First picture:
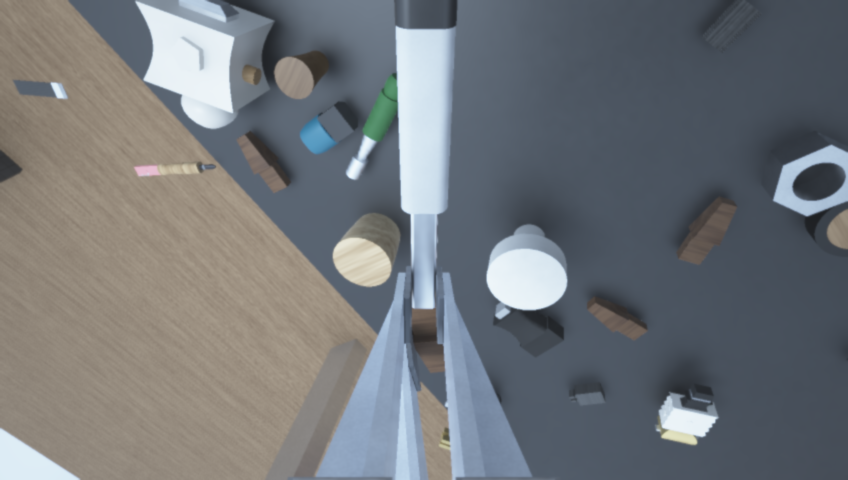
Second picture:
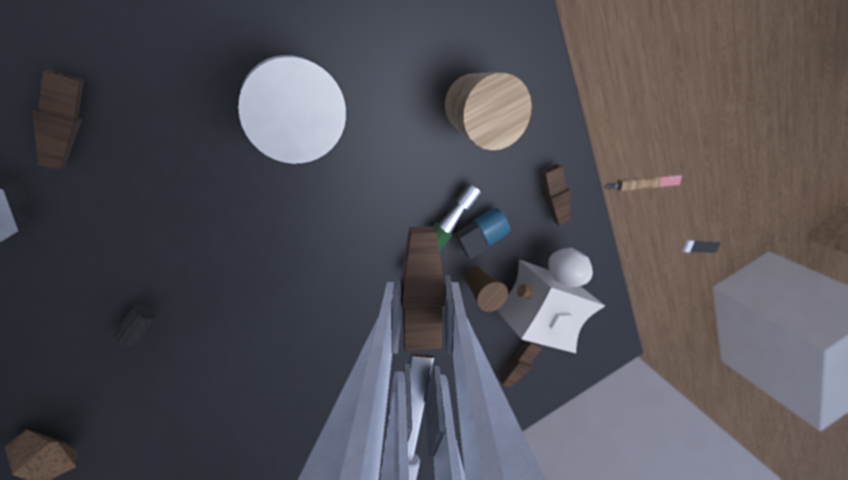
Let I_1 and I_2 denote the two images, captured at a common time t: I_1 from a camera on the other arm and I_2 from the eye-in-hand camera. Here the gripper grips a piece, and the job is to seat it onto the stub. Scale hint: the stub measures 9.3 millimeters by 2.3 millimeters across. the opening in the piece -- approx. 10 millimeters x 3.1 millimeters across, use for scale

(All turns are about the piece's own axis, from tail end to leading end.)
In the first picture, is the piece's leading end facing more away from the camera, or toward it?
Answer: toward
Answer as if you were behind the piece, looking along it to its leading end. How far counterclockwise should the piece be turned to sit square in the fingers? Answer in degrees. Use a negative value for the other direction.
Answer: -7.2
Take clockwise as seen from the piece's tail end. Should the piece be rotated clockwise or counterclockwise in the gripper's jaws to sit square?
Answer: clockwise
